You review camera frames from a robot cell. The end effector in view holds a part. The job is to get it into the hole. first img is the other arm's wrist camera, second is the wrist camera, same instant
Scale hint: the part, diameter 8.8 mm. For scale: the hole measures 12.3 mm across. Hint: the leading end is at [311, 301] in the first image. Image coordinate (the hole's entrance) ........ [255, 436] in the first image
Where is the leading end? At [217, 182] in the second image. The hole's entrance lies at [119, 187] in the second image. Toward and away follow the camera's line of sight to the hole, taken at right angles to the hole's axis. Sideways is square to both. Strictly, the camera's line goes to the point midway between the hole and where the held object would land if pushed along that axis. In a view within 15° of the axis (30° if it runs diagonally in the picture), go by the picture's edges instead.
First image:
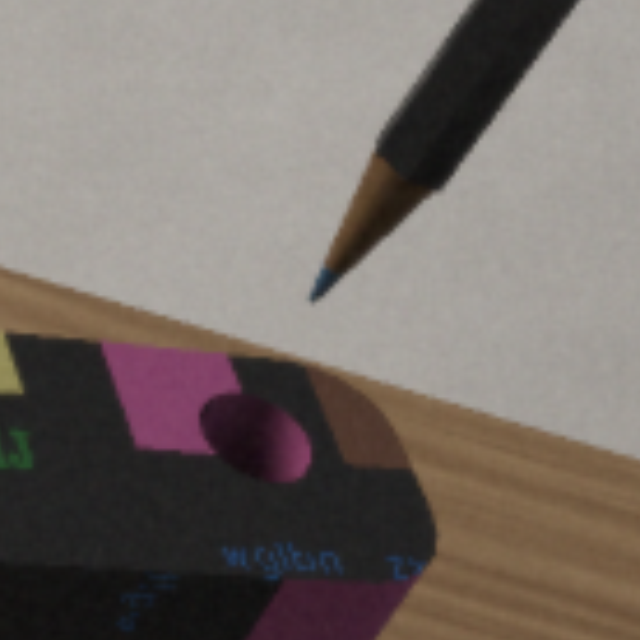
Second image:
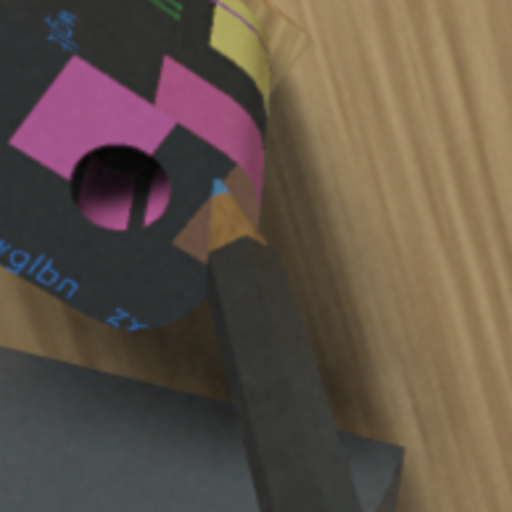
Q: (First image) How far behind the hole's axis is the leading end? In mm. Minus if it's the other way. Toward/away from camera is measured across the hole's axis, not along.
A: 14

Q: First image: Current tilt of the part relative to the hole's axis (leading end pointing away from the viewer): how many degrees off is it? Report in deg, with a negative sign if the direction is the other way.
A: -11

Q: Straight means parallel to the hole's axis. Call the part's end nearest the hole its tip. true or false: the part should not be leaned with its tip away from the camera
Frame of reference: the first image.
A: false

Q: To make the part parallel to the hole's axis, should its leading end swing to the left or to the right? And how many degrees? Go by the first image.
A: 4 degrees right
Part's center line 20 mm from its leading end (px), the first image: [421, 147]
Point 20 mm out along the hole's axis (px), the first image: [341, 293]
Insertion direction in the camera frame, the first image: [-0.36, 0.66, 0.66]
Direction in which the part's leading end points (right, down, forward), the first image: [-0.48, 0.71, 0.51]
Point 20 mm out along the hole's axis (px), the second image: [99, 279]
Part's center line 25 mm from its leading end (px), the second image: [253, 308]
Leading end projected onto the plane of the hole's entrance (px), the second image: [221, 147]
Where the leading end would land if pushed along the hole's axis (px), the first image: [278, 357]
